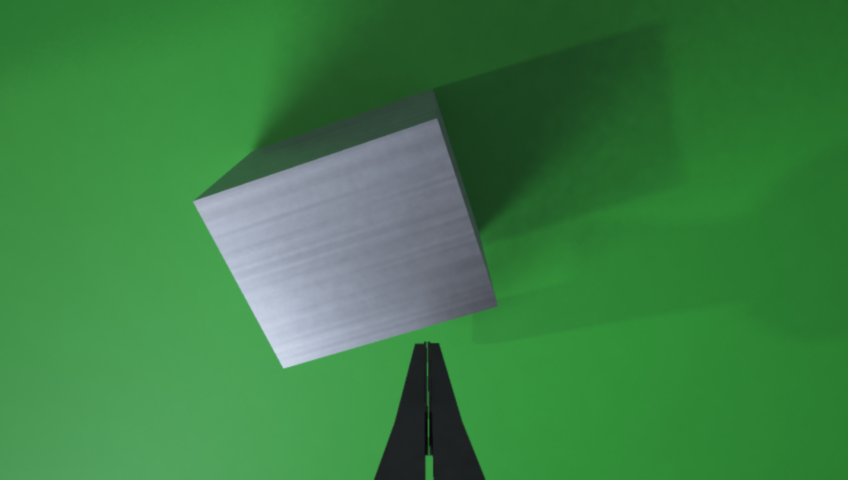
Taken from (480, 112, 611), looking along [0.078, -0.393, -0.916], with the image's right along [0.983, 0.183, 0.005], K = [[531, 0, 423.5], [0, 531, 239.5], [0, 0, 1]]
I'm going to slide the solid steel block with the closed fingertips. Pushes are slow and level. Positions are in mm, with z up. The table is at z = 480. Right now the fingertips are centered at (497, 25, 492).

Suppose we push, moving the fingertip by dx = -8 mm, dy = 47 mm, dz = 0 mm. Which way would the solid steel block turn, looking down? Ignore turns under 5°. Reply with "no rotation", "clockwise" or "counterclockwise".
counterclockwise

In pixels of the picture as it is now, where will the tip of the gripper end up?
(430, 194)

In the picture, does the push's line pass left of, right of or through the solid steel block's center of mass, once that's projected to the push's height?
Right of it
